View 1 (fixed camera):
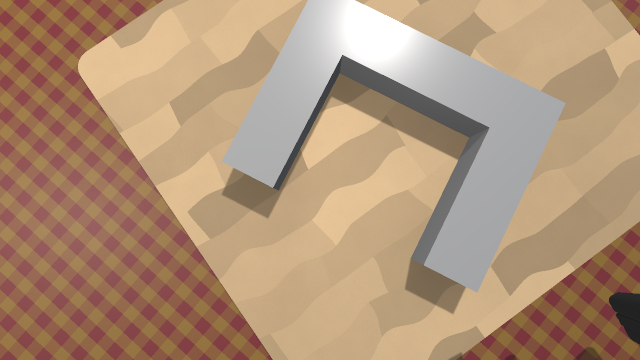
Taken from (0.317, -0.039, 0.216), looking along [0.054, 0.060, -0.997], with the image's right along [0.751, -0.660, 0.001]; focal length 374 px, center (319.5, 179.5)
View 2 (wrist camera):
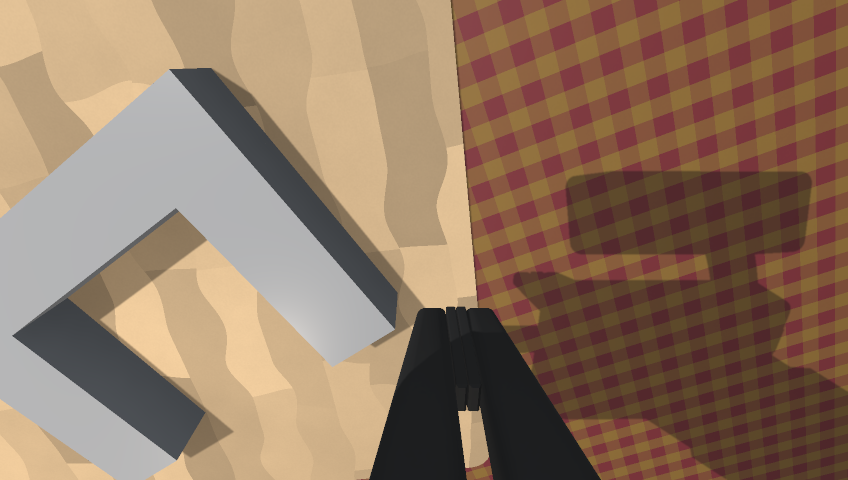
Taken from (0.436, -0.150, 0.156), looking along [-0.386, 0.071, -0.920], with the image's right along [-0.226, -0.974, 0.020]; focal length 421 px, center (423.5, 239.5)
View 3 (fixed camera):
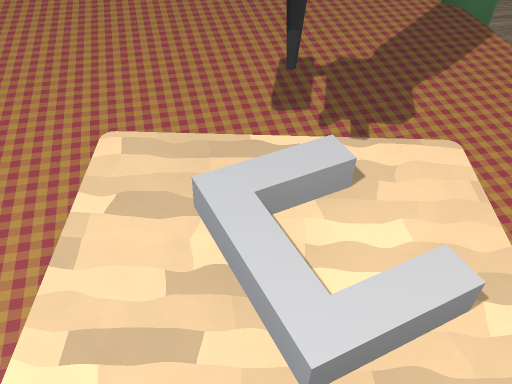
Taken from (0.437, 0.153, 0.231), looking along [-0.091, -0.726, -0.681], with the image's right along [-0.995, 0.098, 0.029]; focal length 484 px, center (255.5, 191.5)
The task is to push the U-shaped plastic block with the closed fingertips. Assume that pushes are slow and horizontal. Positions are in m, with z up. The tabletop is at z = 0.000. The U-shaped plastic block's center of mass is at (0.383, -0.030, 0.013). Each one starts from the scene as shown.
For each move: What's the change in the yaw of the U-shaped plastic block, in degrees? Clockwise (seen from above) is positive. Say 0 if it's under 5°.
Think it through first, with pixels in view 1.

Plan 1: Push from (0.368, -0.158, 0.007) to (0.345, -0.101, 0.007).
Center of mass: (398, 119)
Path: (533, 313) to (431, 261)
Looking along the push, its line passes 0.061 m left of the center of mass.
Pushing on the left turns it clockwise.
Answer: 11

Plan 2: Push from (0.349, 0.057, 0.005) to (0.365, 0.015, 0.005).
Center of mass: (398, 119)
Path: (251, 50) to (320, 84)
The line of the push goes through the center of mass.
That leaves almost no lever to turn it.
Answer: 0

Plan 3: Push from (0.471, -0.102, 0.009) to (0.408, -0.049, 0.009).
Center of mass: (398, 119)
Path: (598, 113) to (452, 117)
Looking along the push, its line passes 0.001 m right of the center of mass.
That leaves almost no lever to turn it.
Answer: 0
